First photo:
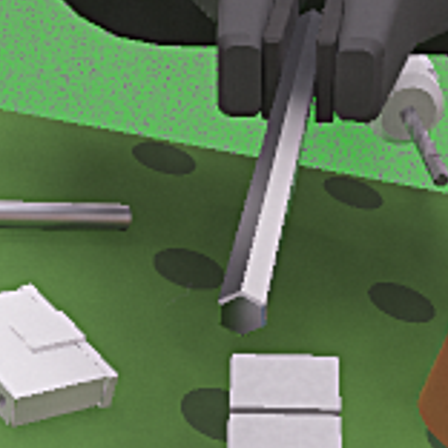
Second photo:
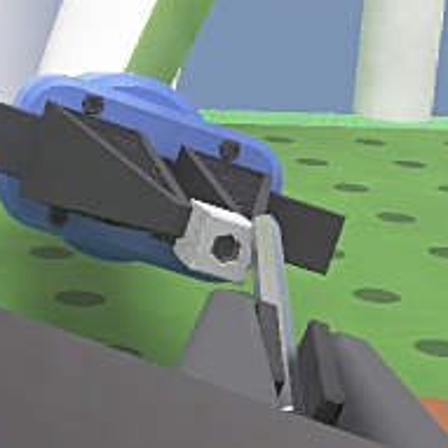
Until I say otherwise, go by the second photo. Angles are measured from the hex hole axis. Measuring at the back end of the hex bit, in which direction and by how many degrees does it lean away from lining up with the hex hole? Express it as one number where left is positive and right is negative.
+9°
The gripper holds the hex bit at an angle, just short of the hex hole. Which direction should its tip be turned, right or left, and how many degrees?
Left, 9 degrees
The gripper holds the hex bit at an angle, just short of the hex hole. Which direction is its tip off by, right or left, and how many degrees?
Right, 9 degrees
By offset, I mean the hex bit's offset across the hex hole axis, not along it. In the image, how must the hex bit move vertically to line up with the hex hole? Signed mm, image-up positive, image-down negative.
-4 mm
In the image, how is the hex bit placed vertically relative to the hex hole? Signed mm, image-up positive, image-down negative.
+4 mm
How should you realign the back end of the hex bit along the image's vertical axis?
Tilt it up
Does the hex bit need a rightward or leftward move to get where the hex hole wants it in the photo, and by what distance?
Leftward, 5 mm
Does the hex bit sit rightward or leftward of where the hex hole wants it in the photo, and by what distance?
Rightward, 5 mm
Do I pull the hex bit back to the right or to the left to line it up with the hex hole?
left
